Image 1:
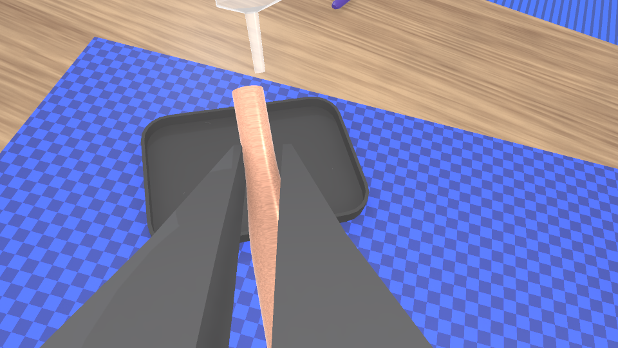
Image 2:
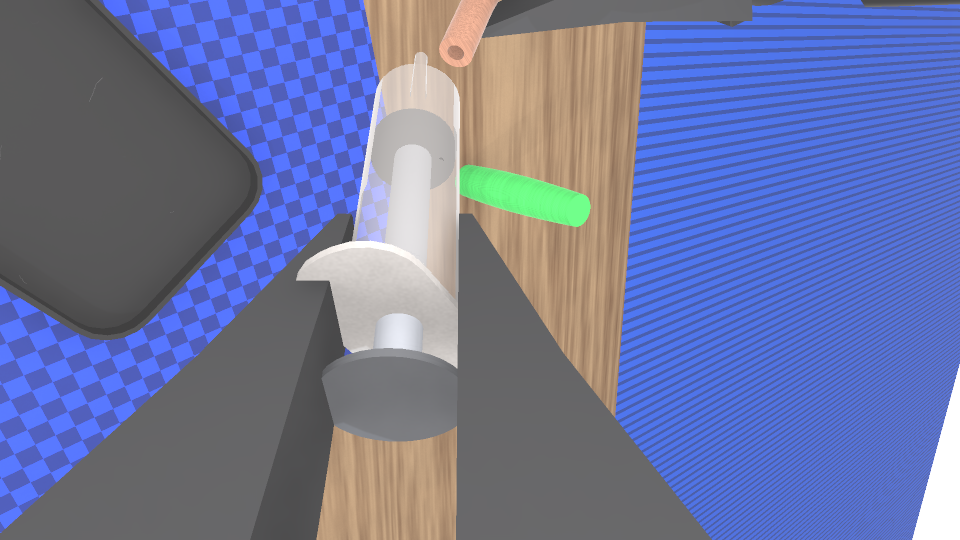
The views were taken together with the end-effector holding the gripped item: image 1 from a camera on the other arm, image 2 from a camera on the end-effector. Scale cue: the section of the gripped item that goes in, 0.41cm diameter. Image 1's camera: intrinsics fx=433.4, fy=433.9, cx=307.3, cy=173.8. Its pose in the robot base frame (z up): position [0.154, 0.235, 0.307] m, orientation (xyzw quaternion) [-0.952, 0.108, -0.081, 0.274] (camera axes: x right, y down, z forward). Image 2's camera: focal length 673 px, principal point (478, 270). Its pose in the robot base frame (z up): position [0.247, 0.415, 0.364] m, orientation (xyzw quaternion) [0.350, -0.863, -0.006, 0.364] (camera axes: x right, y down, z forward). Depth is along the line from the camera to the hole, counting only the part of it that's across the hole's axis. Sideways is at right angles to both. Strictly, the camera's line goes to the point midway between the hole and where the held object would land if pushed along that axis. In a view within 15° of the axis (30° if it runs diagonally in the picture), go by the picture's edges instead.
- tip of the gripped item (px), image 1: (260, 72)
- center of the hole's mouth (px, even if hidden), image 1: (247, 90)
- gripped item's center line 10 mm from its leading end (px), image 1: (255, 40)
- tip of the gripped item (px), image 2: (421, 57)
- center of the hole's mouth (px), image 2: (455, 52)
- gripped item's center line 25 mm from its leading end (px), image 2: (416, 110)
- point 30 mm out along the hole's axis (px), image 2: (422, 126)
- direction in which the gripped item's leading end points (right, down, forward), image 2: [-0.02, -0.73, 0.68]
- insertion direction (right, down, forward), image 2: [0.26, -0.79, 0.55]
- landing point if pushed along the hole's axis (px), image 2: (428, 41)
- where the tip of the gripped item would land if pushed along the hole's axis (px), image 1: (263, 93)
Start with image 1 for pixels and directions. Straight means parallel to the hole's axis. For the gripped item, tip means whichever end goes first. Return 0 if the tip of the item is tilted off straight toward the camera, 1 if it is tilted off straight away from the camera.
1
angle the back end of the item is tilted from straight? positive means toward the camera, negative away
+18°
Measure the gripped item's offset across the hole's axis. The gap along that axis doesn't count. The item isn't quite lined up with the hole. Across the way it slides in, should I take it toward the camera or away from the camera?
toward
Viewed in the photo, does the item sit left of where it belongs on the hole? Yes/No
No
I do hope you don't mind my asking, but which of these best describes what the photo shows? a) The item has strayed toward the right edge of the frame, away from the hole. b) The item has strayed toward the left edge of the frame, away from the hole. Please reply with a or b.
a
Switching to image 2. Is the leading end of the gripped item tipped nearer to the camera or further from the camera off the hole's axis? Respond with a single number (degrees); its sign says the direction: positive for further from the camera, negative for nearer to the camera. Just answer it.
14
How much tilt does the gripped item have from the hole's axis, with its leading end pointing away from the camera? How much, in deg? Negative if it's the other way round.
14
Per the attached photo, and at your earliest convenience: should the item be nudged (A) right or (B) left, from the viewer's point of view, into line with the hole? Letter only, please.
A
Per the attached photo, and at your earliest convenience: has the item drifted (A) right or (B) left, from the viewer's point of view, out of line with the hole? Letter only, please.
B
